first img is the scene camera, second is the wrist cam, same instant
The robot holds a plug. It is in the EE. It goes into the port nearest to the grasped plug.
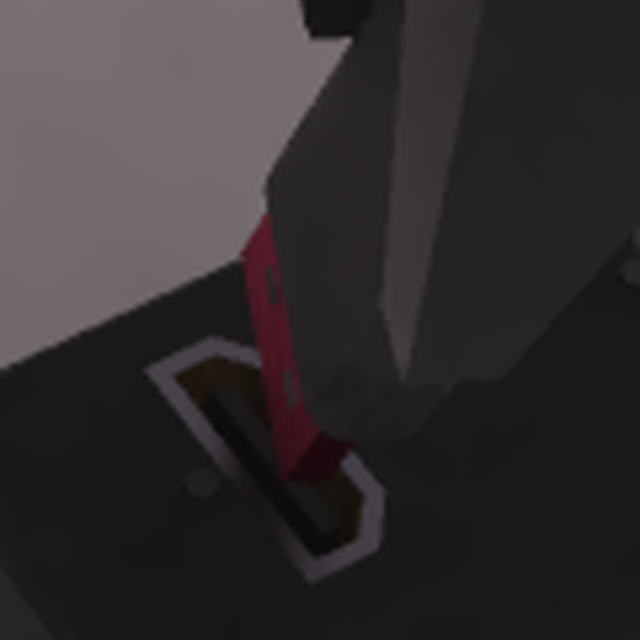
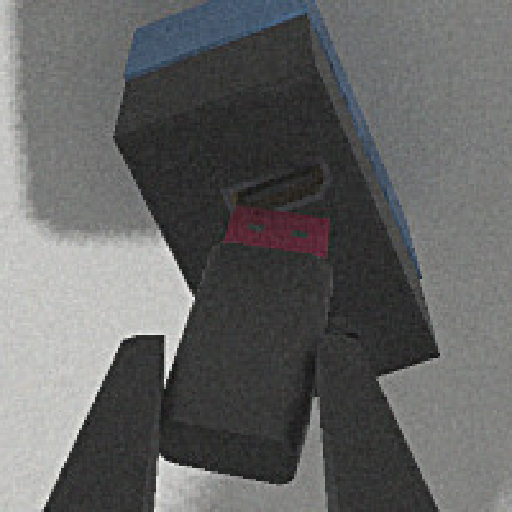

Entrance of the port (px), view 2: (279, 191)
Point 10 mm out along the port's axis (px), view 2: (282, 232)
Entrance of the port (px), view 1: (278, 449)
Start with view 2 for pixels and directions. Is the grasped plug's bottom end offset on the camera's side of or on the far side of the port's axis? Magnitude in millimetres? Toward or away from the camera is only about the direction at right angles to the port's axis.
0.0 mm
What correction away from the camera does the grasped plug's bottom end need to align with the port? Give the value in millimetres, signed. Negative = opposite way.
0.0
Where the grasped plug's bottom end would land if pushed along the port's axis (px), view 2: (280, 191)
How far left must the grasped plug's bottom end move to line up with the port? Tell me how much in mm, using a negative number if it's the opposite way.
0.1
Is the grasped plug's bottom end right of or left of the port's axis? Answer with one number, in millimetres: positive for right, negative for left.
0.1
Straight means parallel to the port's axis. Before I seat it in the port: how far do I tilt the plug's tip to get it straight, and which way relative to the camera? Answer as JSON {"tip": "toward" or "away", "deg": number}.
{"tip": "away", "deg": 4}
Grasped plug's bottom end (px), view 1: (298, 366)
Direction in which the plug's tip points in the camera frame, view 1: [-0.16, 0.36, 0.92]
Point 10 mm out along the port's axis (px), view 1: (305, 346)
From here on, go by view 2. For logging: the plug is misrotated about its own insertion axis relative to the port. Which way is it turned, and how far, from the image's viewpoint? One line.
clockwise 22 degrees
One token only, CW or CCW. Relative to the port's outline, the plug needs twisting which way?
CCW
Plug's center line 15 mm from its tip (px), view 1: (378, 252)
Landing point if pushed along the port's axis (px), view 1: (277, 447)
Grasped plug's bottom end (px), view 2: (282, 223)
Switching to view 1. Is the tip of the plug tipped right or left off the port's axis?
Left
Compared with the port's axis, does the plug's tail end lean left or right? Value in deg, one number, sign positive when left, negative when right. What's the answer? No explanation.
-10
